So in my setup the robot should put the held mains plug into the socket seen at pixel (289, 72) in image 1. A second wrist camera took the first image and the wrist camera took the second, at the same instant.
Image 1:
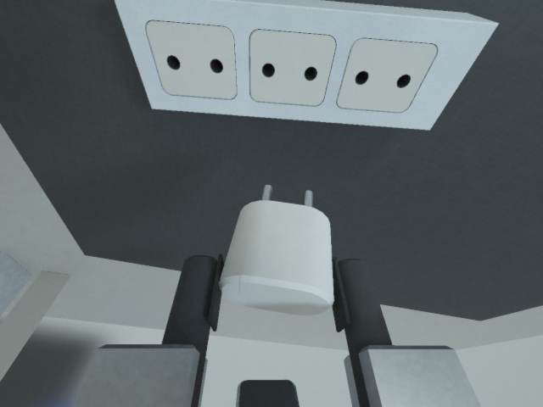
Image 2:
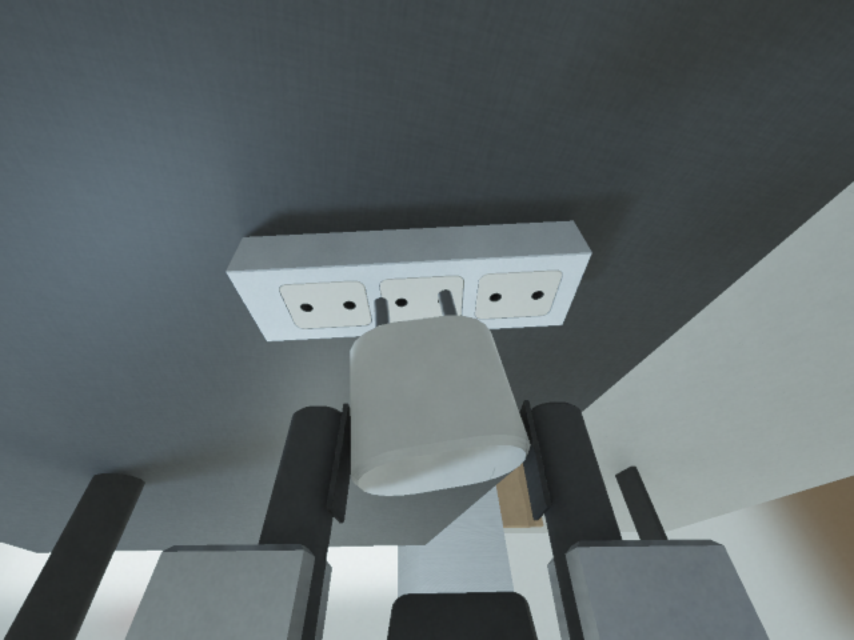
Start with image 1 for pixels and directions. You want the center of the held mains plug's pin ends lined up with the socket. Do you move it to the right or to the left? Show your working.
Leading end at (288, 190), socket at (289, 72)
Gap along the axis ≈ 35.9 mm
Pushed straight in, it lands at (287, 146)
Its miss has a component of 3.6 px to the left
Scale that way ≈ 1.96 px/mm
Offset = 3.6 / 1.96 = 1.8 mm
So: Right

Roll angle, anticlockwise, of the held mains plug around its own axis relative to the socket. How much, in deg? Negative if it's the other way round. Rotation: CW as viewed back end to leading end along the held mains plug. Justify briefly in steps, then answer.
Across its leading end, its midline runs from (263, 186) to (312, 193)
Matched to the socket, that would run from (263, 186) to (312, 193)
So it's rolled about 0°
So: 0

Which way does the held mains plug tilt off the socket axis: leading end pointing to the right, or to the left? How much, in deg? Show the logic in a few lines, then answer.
Leading end at (288, 190)
50 mm back along its center line: (274, 298)
If it were straight, that would be at (289, 300)
The difference has a component of 14.8 px to the left
At about 3.14 px/mm, that's 14.8 / 3.14 = 4.7 mm
Its back end leans asin(4.7 / 50) = 5° that way, so its leading end points to the right
So: Right, 5°

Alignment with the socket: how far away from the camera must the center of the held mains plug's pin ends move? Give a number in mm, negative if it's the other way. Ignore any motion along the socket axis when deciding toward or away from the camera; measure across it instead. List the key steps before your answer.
Image 1: leading end at (288, 190), socket at (289, 72)
Image 2: leading end at (412, 297), socket at (422, 301)
Let g be the gap along the axis, d the offset away from image 1's camera, and s the offset to the right in image 1
s ≈ -1.8 mm
In image 1 it looks 47.6 mm out along the axis: 0.3 g + 0.95 d + 0.02 s = 47.6
In image 2 it looks -1.4 mm out along the axis: 0.71 g - 0.7 d + 0.09 s = -1.4
Solving: g = 36.4 mm, d = 38.7 mm
So: -38.7

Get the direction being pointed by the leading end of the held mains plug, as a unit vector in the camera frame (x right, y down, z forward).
[0.14, -0.73, 0.67]

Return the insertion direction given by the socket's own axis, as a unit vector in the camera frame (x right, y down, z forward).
[0.04, -0.74, 0.67]

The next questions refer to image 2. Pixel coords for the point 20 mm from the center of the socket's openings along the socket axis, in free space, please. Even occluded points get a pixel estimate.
(425, 336)

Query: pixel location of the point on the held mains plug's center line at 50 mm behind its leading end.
(443, 469)

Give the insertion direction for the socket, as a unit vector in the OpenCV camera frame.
[-0.05, -0.75, 0.66]

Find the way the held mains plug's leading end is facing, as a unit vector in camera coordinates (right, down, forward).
[-0.15, -0.74, 0.65]

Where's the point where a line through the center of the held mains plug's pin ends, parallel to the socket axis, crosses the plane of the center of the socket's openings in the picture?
(410, 227)

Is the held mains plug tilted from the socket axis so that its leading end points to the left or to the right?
Left

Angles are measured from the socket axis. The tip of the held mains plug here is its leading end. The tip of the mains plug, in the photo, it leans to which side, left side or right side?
left
